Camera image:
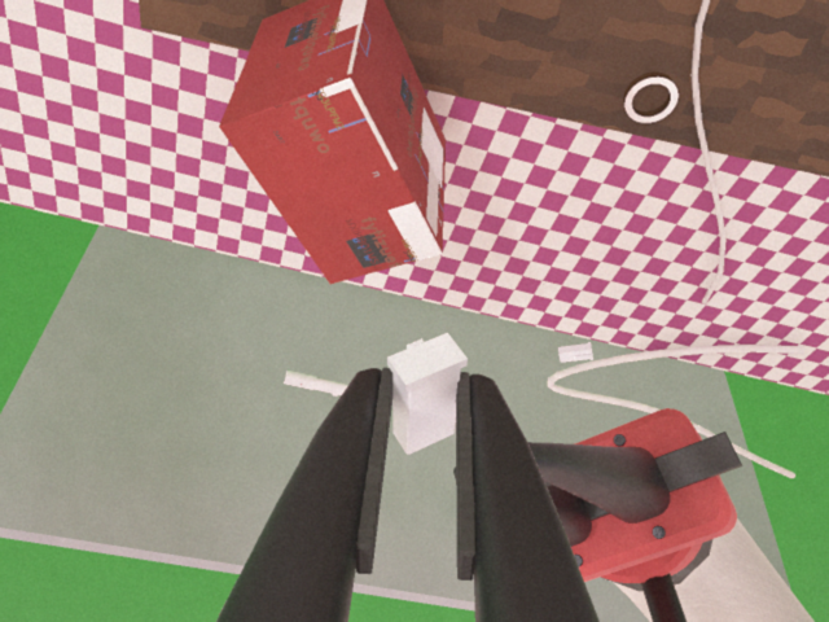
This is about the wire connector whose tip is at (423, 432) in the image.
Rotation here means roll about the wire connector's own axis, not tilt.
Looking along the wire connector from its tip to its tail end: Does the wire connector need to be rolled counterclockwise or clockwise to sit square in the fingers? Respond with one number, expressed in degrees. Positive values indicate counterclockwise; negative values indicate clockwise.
+32.0
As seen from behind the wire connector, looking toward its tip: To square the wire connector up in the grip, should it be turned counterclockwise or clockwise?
Clockwise
